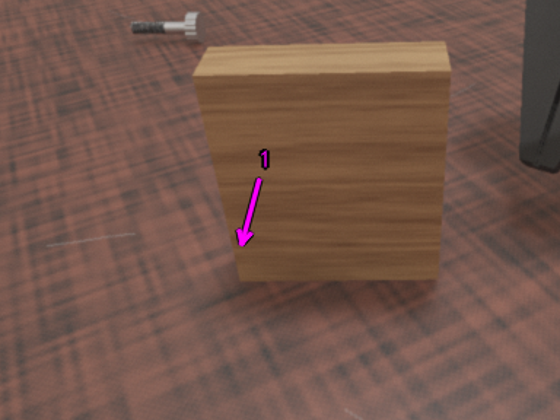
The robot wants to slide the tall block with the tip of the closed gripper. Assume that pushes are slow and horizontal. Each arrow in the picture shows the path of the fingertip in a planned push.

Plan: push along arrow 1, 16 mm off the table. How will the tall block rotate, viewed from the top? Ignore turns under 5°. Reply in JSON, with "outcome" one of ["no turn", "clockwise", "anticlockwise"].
{"outcome": "anticlockwise"}
